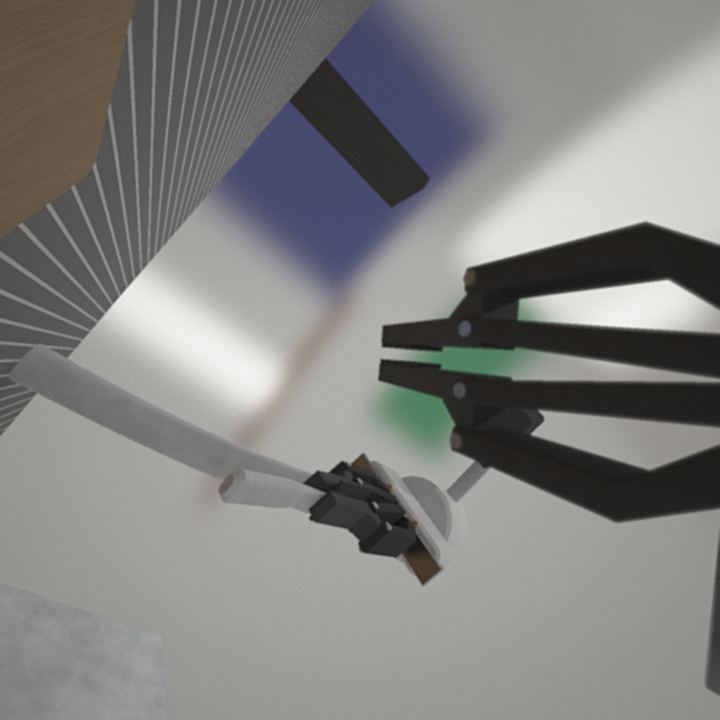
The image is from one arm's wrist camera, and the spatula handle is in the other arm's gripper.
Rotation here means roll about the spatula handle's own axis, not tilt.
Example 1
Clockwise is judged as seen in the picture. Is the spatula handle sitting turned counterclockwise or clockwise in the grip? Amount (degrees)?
Counterclockwise, 7.1°
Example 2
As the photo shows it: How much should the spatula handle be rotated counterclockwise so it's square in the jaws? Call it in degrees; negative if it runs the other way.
-7.1
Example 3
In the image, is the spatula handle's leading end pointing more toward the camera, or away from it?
Toward
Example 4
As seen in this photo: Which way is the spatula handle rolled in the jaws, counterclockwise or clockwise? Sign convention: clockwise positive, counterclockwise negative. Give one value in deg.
-7.1
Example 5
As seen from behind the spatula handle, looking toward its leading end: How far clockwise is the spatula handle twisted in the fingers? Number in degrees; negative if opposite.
7.1
